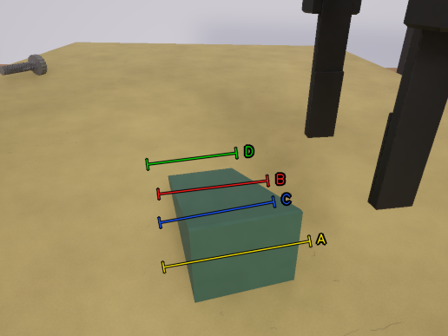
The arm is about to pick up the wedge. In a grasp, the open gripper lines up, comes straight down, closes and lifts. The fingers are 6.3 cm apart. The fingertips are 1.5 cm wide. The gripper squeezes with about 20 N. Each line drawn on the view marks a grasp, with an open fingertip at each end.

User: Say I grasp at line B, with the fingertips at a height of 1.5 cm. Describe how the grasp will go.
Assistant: It's held firmly, and lifts cleanly.
